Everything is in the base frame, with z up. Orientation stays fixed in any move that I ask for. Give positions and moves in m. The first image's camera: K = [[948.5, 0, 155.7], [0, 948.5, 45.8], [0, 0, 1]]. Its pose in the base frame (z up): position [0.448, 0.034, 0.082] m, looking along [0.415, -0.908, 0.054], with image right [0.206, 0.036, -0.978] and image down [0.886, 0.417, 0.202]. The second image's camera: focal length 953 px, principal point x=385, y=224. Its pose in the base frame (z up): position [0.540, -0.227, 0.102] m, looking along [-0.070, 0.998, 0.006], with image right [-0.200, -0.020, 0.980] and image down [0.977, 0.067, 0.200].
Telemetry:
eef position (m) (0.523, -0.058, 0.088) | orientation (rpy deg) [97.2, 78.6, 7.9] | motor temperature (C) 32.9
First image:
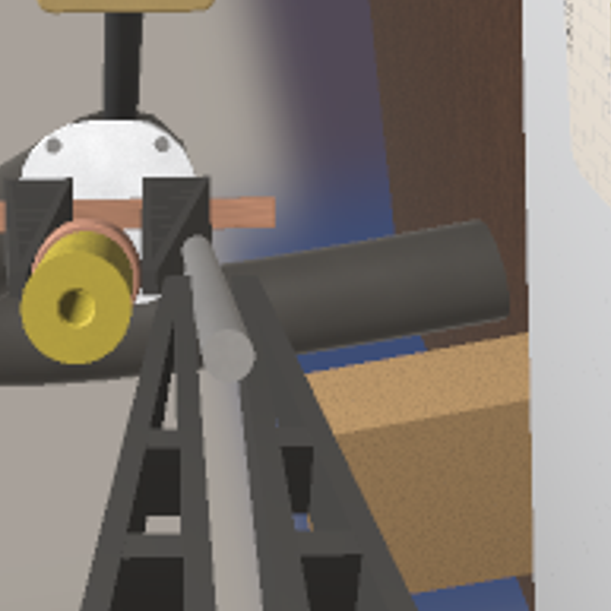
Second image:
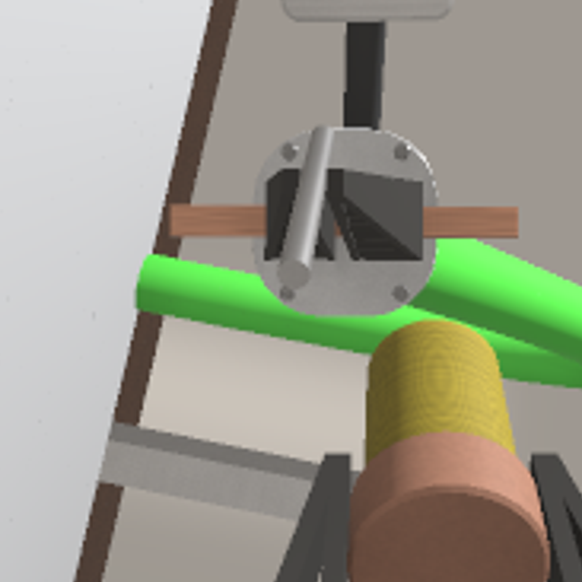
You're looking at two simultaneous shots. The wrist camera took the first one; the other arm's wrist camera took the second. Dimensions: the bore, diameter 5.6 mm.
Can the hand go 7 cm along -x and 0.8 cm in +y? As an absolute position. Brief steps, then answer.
Now at (0.523, -0.058, 0.088)
Move by (-0.070, 0.008, 0.000)
x: 0.523 - 0.070 = 0.453
y: -0.058 + 0.008 = -0.050
z: 0.088 + 0.000 = 0.088
Final answer: (0.453, -0.050, 0.088)
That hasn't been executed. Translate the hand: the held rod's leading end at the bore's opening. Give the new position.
(0.533, -0.063, 0.110)
